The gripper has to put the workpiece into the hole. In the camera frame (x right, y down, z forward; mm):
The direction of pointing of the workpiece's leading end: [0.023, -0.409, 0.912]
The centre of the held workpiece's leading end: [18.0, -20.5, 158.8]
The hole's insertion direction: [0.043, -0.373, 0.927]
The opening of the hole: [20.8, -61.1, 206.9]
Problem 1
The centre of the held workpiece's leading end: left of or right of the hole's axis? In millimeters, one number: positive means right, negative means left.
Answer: 0
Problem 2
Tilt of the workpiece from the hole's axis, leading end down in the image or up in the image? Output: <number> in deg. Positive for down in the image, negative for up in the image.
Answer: -2.3
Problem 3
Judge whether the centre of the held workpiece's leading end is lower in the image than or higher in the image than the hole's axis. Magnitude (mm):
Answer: 20 mm lower
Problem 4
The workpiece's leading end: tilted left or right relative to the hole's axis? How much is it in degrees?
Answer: 1.2 degrees left
